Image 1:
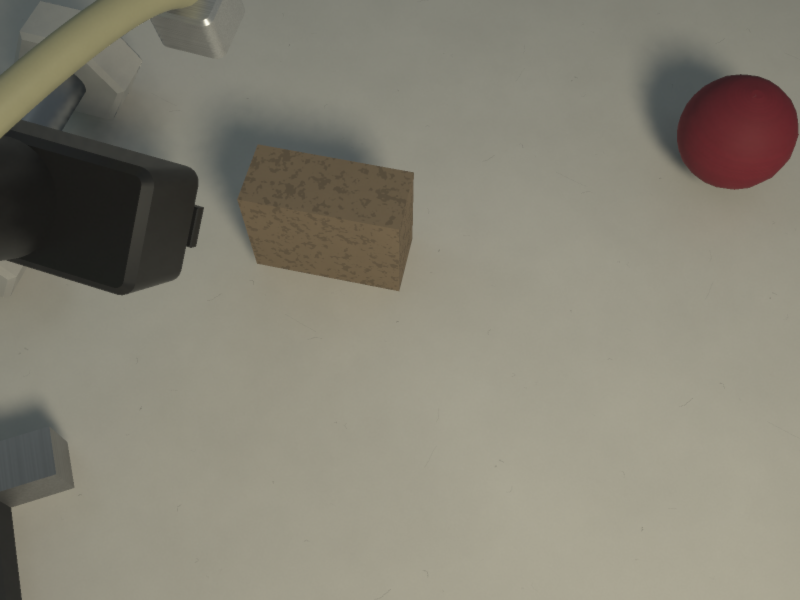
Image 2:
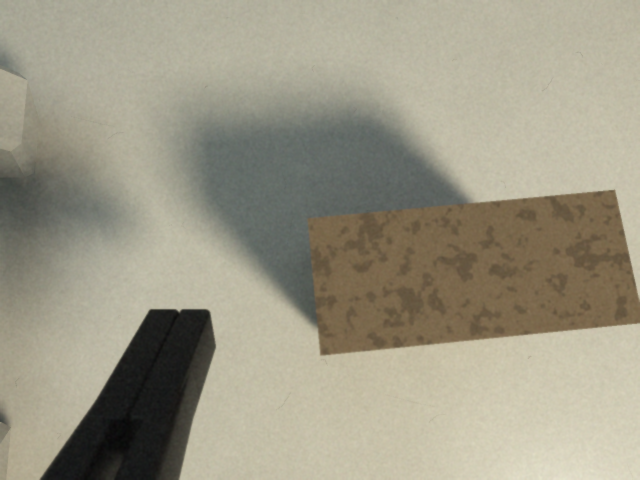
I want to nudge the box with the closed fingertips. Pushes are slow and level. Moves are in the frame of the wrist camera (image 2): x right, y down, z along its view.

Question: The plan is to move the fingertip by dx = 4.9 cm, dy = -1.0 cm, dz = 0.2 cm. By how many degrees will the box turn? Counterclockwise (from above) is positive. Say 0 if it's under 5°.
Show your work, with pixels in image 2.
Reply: The push goes from [183, 328] to [354, 293].
In image 2, it goes mostly right.
The center of mass is at [434, 276]. Projected to the push's height, it's at [454, 273].
The push's line passes through the center of mass.
Pushing right, through the center of mass, slides it with almost no turn.
Answer: 0

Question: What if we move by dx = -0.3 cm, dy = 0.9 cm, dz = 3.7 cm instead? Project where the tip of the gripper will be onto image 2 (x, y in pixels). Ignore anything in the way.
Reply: [209, 329]

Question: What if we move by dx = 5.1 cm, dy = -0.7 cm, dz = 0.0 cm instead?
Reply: [362, 305]

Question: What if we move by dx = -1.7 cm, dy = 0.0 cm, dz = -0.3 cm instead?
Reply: [118, 331]

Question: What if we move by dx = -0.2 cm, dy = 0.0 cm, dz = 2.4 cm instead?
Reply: [202, 312]

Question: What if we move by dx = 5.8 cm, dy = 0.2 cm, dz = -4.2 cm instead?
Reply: [428, 398]

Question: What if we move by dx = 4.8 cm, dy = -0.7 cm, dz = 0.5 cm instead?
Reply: [349, 300]
